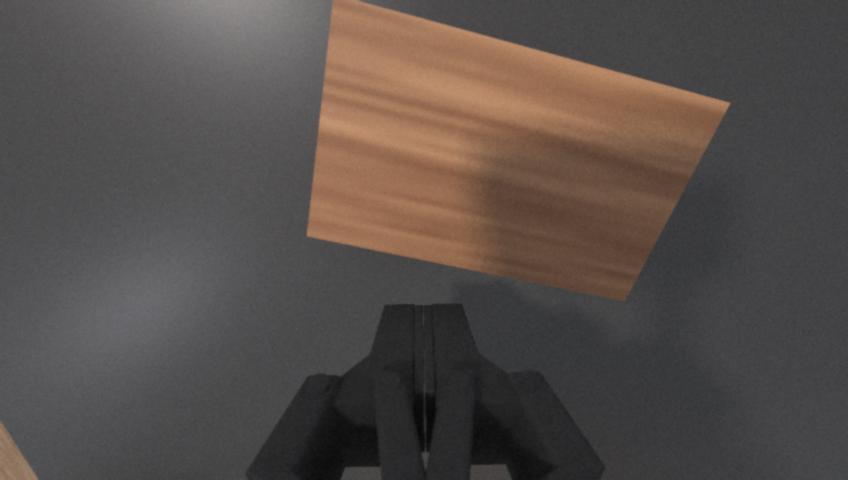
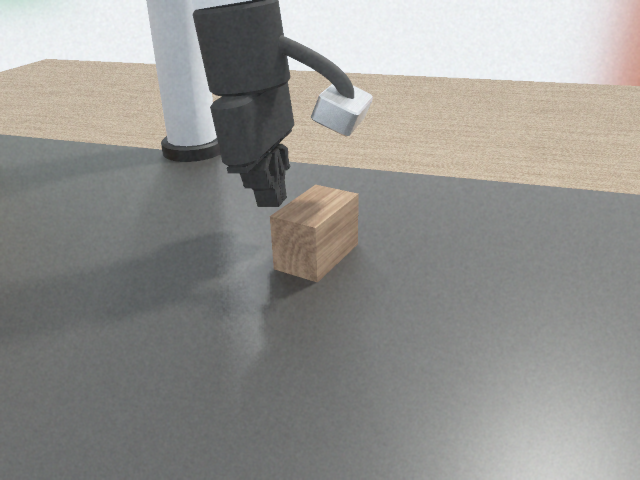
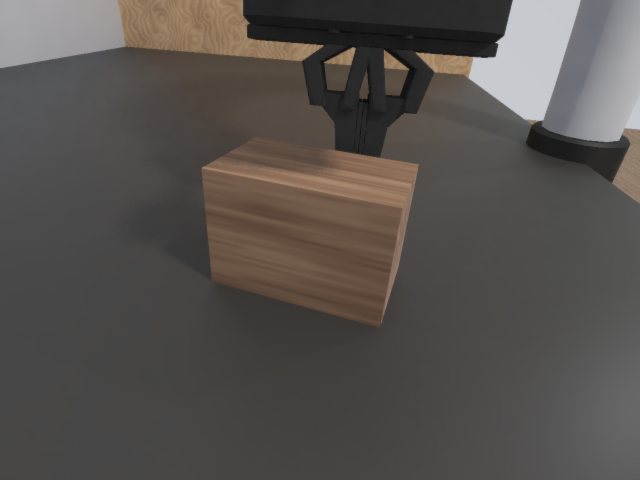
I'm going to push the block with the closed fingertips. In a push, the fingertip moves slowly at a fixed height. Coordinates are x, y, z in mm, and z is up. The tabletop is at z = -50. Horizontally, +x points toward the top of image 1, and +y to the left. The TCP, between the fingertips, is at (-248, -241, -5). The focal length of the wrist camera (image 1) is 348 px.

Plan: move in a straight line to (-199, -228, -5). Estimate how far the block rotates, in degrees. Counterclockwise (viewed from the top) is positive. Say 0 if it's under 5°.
-33

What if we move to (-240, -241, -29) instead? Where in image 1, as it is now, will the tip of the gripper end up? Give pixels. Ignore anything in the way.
(423, 273)
